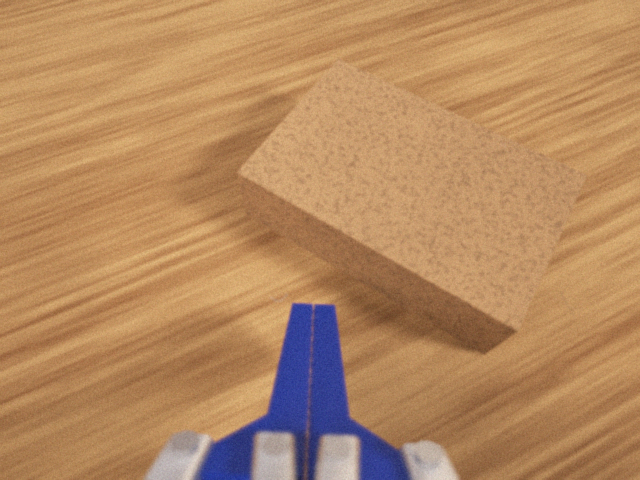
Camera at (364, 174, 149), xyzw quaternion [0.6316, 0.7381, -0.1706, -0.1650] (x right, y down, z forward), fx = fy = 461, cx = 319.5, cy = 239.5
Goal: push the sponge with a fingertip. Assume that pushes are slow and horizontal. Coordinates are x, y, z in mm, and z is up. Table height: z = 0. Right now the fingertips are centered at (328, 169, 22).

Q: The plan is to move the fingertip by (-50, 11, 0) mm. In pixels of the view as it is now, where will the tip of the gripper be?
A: (369, 191)

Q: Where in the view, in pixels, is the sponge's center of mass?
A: (406, 196)

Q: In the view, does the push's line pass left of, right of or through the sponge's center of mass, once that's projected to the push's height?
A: Left of it

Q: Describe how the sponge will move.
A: It slides, and turns clockwise by about 10° (seen from above).

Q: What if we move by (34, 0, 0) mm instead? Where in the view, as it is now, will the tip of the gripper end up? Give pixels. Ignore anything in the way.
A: (290, 464)

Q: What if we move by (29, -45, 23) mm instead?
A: (86, 398)

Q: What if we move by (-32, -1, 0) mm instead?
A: (323, 233)
